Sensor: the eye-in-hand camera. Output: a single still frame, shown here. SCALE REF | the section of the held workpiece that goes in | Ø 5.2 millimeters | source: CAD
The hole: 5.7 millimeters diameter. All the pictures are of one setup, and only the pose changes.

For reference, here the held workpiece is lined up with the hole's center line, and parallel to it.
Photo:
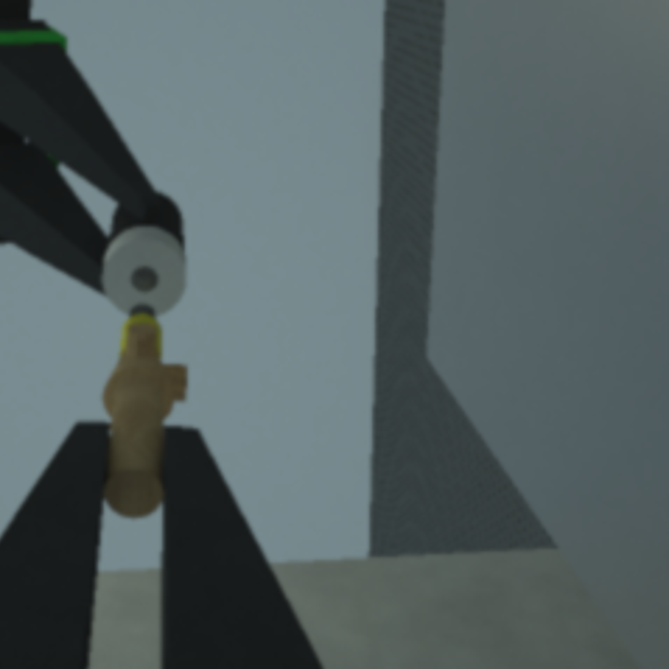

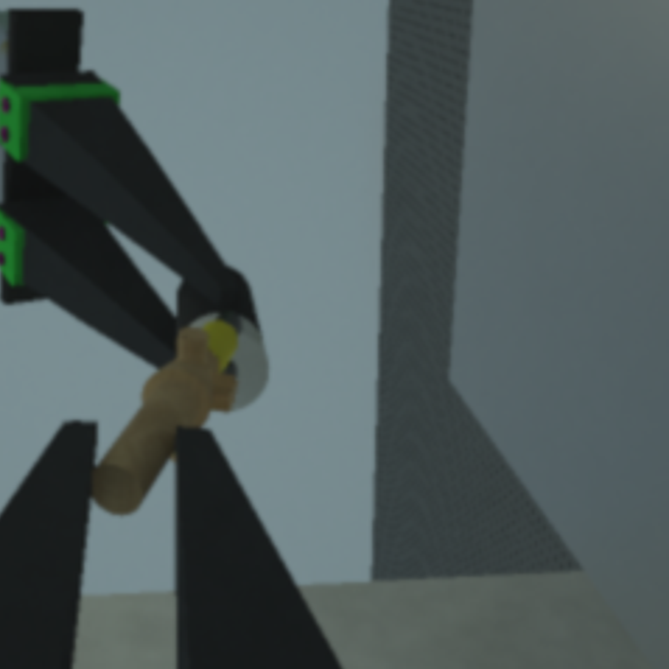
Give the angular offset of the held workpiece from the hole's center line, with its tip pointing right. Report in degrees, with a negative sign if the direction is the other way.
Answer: +18
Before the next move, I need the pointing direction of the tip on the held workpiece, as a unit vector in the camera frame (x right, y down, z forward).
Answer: [0.37, -0.38, 0.85]

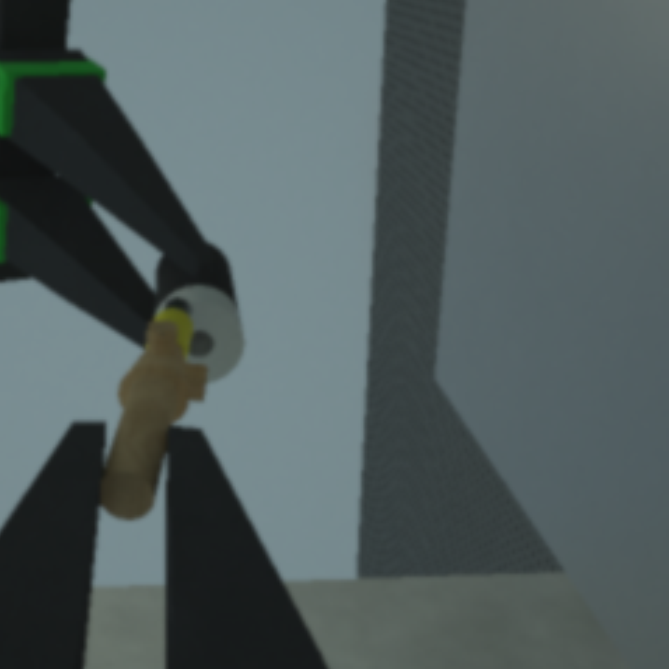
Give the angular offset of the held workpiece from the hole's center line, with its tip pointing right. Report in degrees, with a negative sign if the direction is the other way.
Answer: +7
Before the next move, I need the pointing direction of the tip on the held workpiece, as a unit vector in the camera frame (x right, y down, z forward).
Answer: [0.19, -0.43, 0.88]

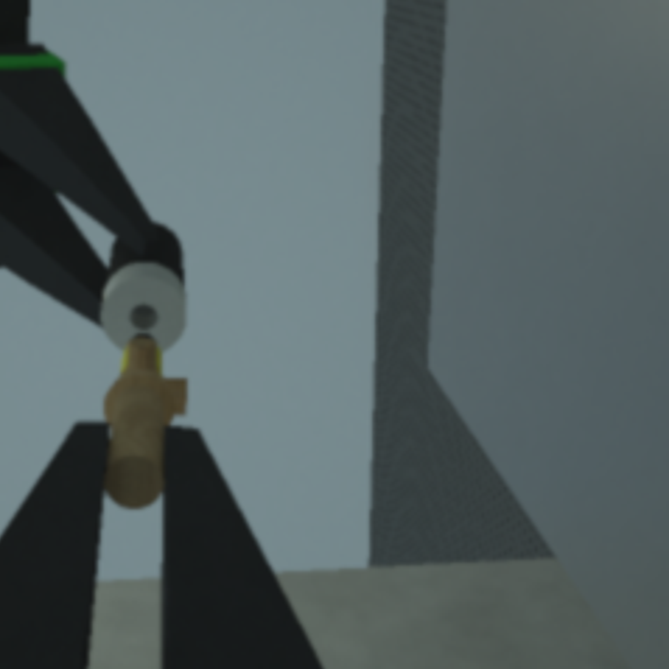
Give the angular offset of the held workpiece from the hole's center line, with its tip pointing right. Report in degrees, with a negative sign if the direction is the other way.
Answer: 0
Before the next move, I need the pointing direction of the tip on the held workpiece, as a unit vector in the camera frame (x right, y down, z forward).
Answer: [0.07, -0.29, 0.96]

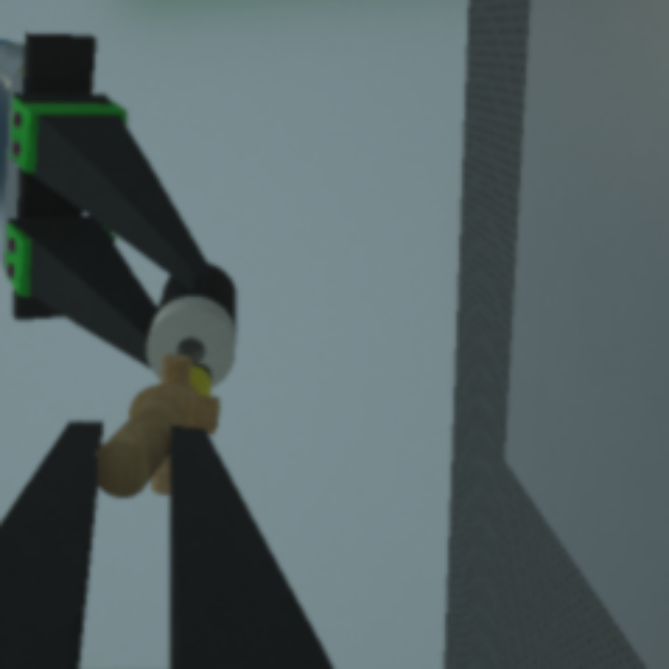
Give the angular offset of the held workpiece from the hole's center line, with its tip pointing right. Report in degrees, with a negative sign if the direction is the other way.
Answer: +8
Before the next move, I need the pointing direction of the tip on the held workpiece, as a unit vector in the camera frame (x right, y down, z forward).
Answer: [0.27, -0.16, 0.95]
